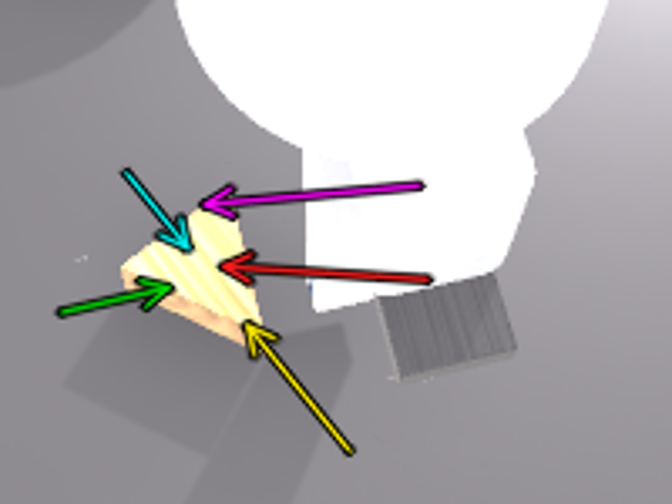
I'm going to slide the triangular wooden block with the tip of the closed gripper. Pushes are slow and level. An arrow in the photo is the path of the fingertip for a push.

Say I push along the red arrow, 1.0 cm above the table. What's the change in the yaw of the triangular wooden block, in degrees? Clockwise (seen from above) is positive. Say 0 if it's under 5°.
0
